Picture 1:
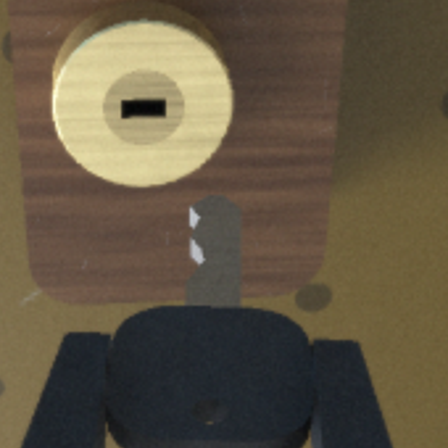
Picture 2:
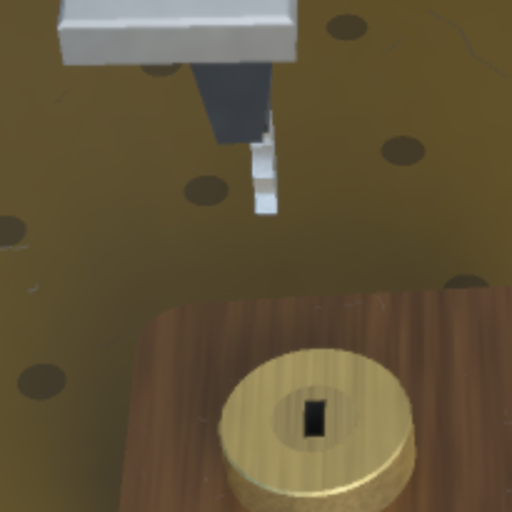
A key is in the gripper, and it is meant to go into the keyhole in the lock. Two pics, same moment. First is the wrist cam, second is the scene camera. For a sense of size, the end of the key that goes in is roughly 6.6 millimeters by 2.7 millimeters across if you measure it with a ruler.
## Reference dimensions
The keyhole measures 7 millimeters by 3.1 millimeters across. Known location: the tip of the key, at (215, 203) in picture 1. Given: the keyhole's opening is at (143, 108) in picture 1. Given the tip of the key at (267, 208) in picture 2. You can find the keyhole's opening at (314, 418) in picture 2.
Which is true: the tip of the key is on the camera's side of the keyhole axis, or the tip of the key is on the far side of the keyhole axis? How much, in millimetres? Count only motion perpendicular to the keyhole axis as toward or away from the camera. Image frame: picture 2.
8 mm to the far side
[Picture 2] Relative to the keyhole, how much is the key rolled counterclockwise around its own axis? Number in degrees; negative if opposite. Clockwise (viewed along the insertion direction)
0
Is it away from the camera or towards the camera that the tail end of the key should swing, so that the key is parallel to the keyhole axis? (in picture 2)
away
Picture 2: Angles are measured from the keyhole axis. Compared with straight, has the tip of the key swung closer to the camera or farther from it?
farther
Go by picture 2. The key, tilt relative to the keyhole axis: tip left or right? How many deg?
3 degrees left
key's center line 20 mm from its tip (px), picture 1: (212, 296)
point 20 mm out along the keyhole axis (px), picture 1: (152, 171)
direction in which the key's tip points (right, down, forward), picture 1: [0.03, -0.67, 0.74]
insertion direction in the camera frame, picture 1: [-0.09, -0.62, 0.78]
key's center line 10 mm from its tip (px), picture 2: (263, 161)
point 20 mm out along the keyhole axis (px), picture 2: (299, 320)
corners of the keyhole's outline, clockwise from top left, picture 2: (304, 400), (325, 399), (324, 436), (303, 437)
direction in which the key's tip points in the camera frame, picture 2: [0.07, 0.71, 0.70]
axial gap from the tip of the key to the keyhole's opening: 35 mm
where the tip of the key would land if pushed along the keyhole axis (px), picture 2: (295, 381)
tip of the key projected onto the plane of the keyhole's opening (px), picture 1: (191, 88)
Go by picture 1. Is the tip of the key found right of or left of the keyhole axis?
right
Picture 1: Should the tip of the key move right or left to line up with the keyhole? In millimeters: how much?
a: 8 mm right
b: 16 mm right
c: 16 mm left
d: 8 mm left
d
